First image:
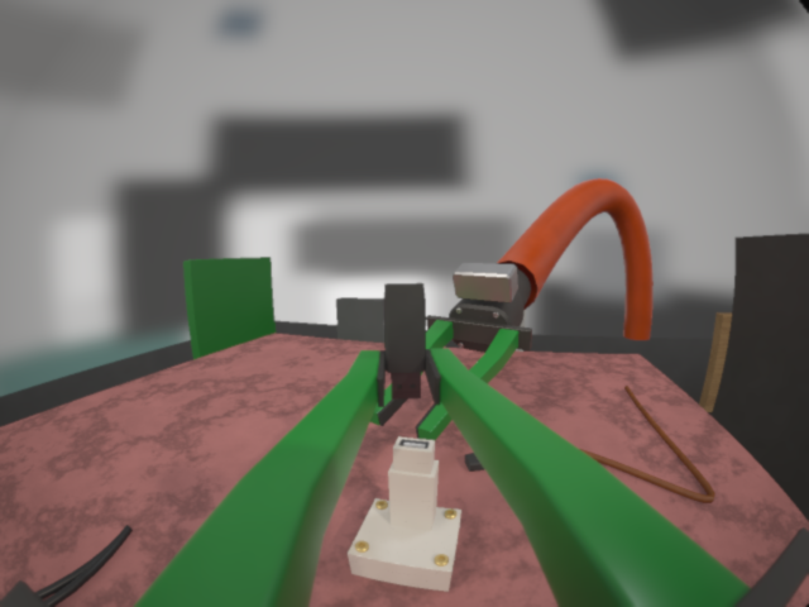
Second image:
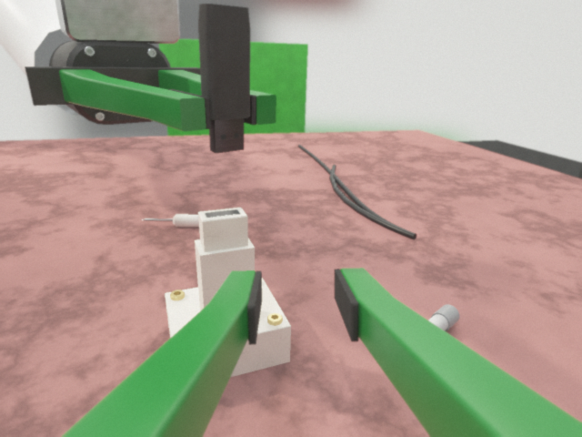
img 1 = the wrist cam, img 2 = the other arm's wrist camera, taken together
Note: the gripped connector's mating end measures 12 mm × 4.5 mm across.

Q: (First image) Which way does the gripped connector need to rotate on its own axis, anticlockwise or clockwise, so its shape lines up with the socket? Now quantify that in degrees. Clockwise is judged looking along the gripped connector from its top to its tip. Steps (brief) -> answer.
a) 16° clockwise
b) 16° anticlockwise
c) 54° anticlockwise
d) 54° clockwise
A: Across its tip, its midline runs from [391, 397] to [420, 396]
Matched to the socket, that would run from [392, 396] to [420, 398]
So it's rolled about 16° anticlockwise
Answer: a

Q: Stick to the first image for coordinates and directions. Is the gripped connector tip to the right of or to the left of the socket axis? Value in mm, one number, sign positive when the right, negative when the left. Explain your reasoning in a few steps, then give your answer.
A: Tip at [405, 397], socket at [414, 443]
Gap along the axis ≈ 24.0 mm
Pushed straight in, it lands at [406, 445]
Its miss has a component of 7.6 px to the left
Scale that way ≈ 2.25 px/mm
Offset = 7.6 / 2.25 = 3.4 mm
Answer: -3.4

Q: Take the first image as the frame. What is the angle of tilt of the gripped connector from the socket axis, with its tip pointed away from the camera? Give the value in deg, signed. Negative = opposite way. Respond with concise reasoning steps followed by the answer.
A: If it were straight, the gripped connector would be seen about 65° from end-on
It's seen about 67° from end-on
Its top leans 67 - 65 = 2° further from the camera, so its tip points nearer to the camera
Answer: -2
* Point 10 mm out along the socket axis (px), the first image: [414, 425]
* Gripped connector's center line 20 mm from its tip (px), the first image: [405, 350]
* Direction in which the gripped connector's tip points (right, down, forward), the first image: [0.02, 0.99, 0.11]
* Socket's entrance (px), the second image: [222, 213]
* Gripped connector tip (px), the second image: [227, 150]
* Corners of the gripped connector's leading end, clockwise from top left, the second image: [209, 150], [238, 147], [244, 150], [215, 153]
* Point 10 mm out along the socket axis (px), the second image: [221, 188]
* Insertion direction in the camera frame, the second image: [-0.03, 0.92, 0.38]
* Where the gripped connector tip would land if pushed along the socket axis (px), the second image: [229, 211]
